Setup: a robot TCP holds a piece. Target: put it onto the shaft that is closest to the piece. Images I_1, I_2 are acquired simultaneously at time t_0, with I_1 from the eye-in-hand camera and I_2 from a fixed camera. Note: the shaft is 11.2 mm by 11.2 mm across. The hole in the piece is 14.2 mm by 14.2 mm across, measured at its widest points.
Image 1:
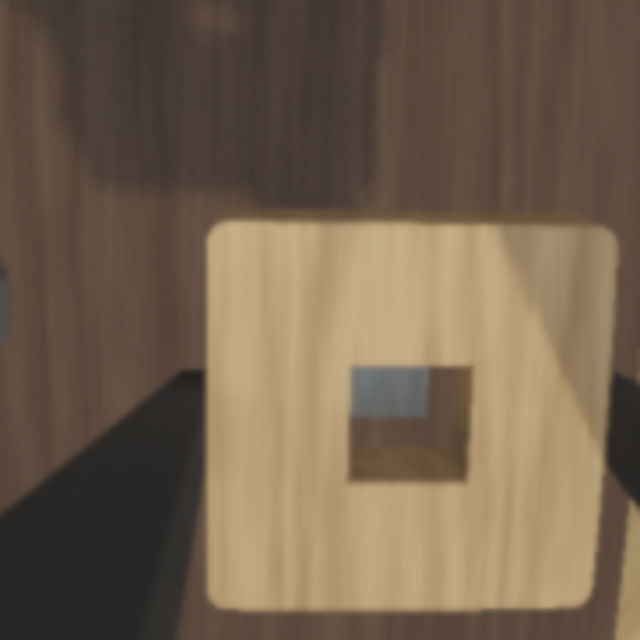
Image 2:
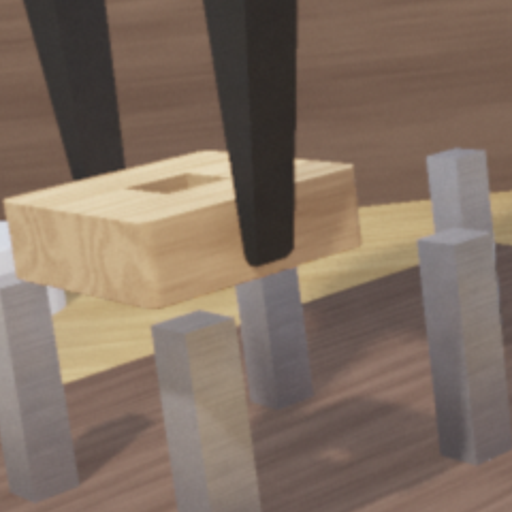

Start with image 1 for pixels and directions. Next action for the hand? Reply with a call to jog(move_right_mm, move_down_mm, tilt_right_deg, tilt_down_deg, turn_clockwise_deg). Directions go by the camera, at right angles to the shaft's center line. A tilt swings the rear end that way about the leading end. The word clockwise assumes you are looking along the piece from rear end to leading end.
jog(-0.4, 0.6, 0, 0, 0)
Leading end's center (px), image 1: [398, 393]
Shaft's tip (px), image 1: [387, 376]
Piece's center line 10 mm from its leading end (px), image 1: [406, 414]
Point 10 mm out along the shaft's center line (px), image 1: [394, 395]
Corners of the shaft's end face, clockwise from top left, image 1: [347, 335], [430, 336], [426, 416], [345, 416]
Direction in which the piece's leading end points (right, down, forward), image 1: [0.02, -0.15, 0.99]
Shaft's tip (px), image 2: [192, 321]
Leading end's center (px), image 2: [187, 261]
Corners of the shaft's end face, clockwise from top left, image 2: [150, 325], [199, 309], [234, 317], [185, 333]
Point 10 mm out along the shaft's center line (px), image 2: [184, 268]
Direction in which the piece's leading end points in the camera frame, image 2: [0.11, 0.97, 0.22]
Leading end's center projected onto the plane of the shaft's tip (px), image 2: [196, 320]
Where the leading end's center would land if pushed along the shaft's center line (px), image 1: [390, 372]
